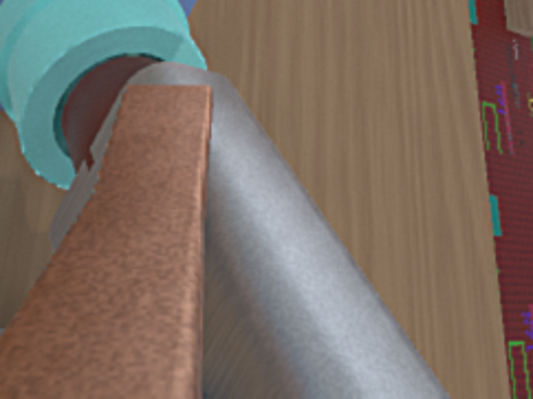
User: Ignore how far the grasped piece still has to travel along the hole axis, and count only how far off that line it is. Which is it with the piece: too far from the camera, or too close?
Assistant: Too close to the camera, 1.3 mm.
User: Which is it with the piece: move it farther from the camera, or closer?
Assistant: Move it farther from the camera, 1.3 mm.
